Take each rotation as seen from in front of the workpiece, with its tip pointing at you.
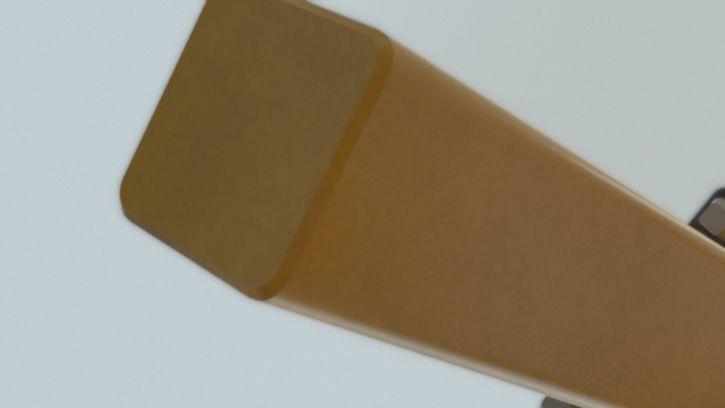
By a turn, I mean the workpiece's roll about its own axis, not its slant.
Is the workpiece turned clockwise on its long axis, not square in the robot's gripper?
no
